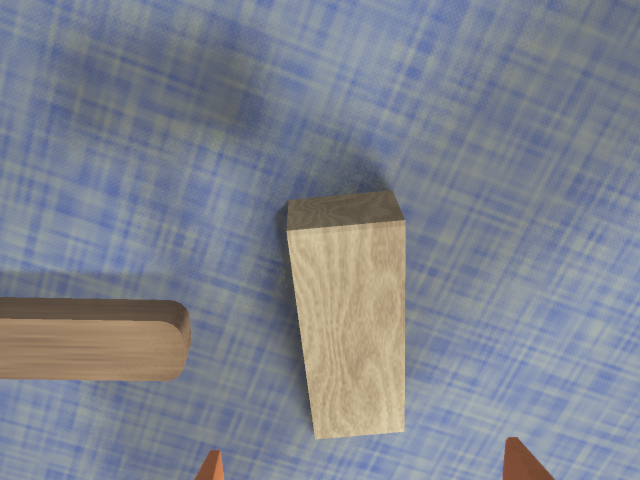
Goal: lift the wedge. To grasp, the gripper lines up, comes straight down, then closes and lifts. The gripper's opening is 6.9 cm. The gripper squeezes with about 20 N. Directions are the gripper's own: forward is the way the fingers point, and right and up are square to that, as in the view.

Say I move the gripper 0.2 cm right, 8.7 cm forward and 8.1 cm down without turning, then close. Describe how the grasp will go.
The fingers miss it, and close on air.

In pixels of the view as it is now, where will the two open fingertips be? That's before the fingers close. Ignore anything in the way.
(269, 474) and (433, 467)

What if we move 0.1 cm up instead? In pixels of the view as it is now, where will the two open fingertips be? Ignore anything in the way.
(222, 467) and (504, 455)

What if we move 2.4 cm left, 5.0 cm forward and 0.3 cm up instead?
(163, 353) and (381, 344)

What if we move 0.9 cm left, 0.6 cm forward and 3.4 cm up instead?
(175, 337) and (470, 324)
